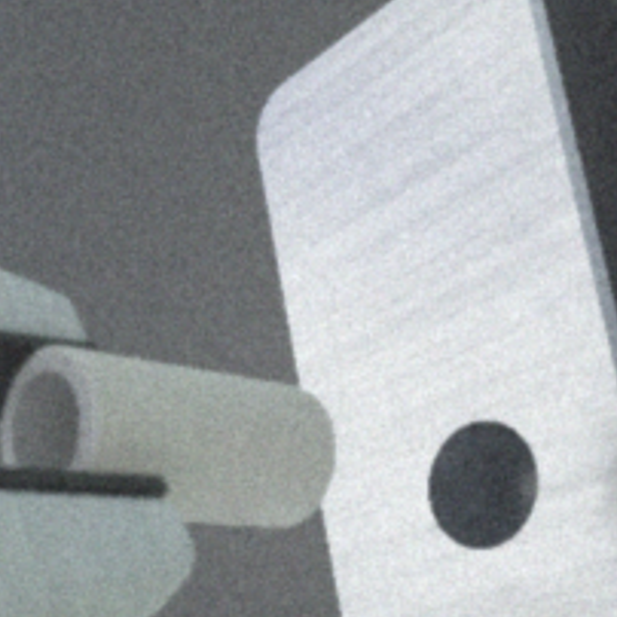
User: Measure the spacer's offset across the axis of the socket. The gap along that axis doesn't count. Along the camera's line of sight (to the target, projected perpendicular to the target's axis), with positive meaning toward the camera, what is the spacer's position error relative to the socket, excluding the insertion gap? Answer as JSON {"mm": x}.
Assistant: {"mm": 1.6}
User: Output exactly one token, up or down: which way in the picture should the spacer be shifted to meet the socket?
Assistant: down
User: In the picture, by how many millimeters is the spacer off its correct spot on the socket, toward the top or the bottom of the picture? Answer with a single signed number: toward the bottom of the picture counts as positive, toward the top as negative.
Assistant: -1.1 mm
